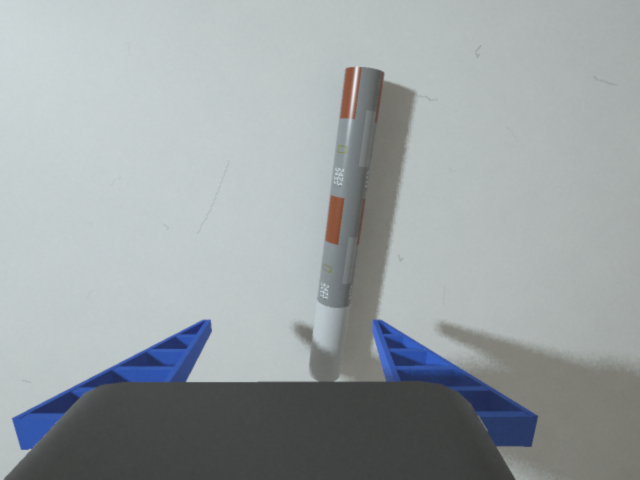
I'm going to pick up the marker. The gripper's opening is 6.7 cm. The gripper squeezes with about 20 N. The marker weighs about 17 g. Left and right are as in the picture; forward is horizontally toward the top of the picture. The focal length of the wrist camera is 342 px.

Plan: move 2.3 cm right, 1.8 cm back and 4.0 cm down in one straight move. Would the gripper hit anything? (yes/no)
yes

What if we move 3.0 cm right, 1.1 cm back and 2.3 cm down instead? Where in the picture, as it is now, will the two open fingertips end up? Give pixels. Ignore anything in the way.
(289, 321) and (424, 321)

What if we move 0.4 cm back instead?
(212, 334) and (372, 333)

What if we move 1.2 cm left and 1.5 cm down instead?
(194, 308) and (340, 308)
